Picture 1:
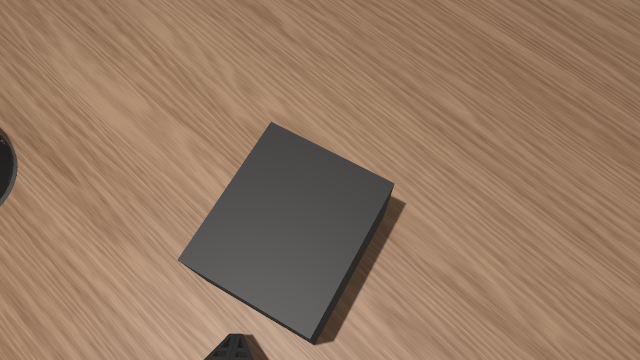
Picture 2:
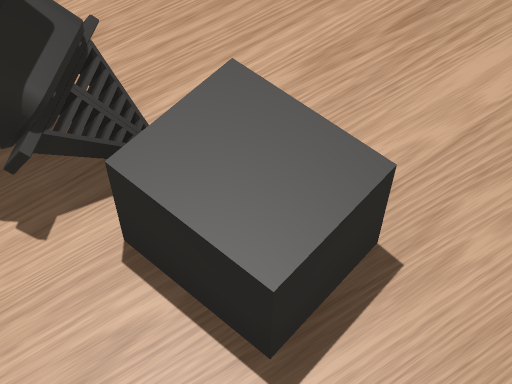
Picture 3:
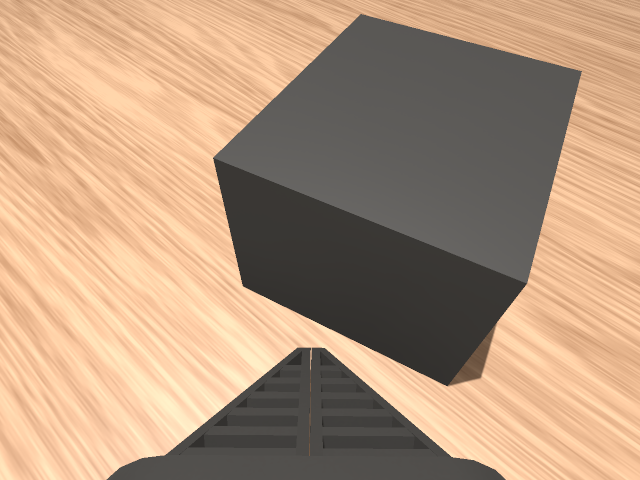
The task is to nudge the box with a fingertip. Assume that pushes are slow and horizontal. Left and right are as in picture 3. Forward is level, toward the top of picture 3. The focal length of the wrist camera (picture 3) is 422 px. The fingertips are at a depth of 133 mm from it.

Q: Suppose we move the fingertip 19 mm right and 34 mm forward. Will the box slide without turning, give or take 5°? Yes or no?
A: Yes
